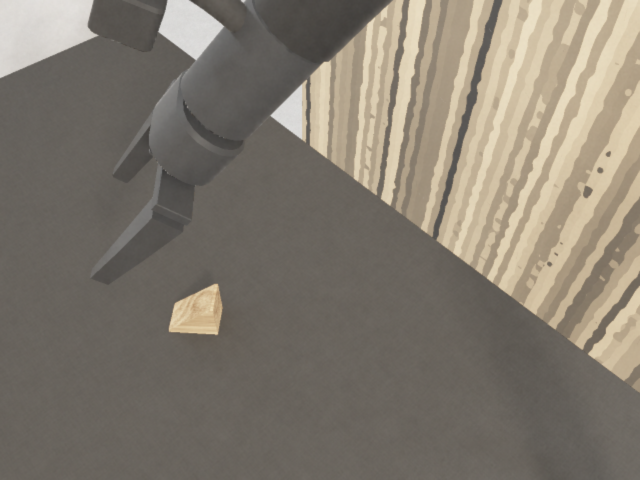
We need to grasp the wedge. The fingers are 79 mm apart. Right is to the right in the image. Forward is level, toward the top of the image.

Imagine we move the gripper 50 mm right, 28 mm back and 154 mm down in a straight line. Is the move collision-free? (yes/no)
no
